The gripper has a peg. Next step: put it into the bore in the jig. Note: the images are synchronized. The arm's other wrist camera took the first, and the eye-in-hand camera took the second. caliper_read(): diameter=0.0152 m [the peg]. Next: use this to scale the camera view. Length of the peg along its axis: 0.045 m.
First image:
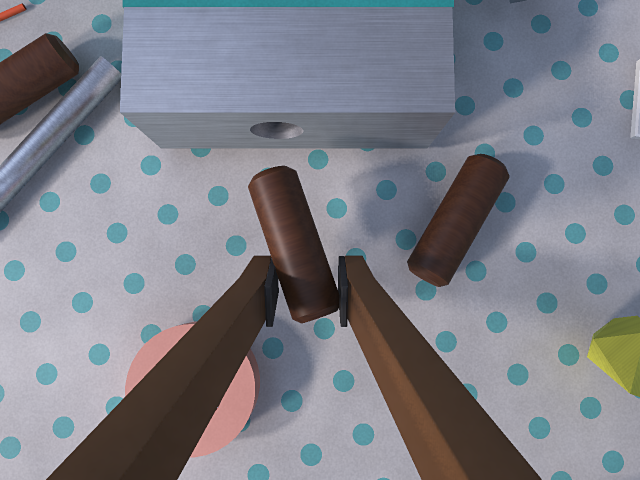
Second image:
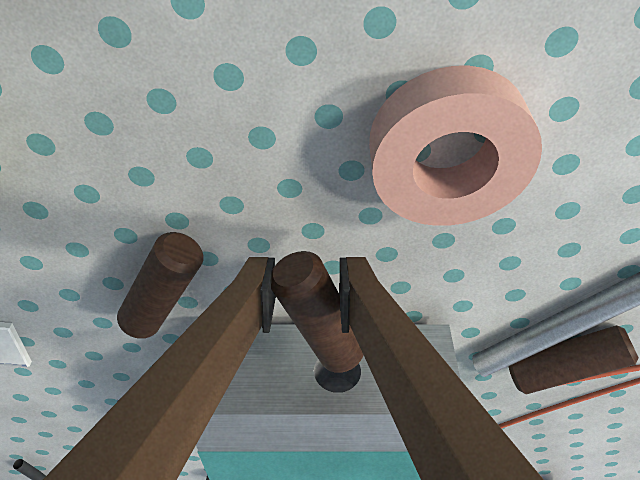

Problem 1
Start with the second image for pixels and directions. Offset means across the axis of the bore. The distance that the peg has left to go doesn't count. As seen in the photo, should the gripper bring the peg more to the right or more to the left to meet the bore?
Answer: It should bring it more to the left.
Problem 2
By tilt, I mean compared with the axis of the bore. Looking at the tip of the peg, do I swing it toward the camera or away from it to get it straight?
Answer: Toward
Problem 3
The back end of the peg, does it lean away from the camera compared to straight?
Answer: No
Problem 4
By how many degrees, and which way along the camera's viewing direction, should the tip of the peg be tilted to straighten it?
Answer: 2° toward the camera
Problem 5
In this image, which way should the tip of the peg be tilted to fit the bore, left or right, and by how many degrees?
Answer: Left, 19 degrees
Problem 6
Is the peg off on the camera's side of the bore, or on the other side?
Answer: the camera's side
